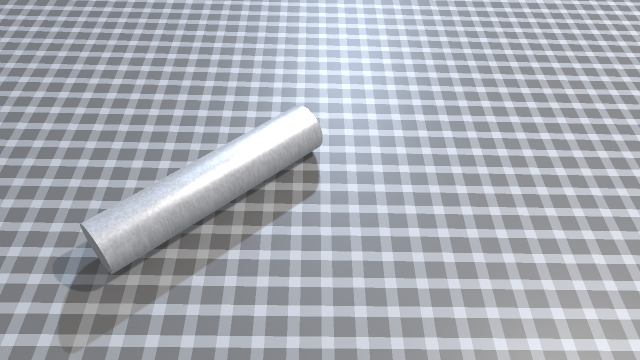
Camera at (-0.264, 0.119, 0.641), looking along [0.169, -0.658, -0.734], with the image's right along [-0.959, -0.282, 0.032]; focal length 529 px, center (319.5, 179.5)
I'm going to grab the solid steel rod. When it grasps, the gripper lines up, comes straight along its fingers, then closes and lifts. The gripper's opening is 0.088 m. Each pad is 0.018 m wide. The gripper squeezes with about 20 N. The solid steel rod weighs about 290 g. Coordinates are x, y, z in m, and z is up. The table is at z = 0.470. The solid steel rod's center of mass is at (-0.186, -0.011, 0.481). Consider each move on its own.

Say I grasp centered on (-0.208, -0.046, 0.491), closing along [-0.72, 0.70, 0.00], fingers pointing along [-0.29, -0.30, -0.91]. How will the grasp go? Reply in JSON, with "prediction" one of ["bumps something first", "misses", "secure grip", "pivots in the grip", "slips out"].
{"prediction": "slips out"}

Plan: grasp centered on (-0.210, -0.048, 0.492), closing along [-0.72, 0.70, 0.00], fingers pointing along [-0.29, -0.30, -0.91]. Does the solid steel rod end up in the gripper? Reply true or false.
false

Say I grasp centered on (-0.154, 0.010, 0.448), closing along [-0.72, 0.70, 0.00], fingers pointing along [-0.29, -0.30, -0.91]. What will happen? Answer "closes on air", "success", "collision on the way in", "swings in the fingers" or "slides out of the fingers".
collision on the way in

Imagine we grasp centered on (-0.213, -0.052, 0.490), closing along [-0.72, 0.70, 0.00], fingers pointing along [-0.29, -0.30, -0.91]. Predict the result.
It slips out of the fingers as they lift.

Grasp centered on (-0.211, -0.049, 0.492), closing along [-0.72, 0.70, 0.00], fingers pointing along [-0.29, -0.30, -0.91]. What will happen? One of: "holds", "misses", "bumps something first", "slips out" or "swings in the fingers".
slips out

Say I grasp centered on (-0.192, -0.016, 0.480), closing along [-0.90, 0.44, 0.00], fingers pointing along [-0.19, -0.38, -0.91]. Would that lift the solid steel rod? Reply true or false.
true

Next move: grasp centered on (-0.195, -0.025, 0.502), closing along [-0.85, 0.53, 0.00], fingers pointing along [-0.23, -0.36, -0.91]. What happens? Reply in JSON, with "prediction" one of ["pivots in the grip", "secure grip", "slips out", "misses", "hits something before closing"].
{"prediction": "misses"}

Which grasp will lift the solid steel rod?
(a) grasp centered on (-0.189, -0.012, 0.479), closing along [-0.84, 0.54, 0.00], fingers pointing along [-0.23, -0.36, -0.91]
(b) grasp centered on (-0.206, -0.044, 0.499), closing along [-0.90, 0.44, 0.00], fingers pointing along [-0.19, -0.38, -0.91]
(a)
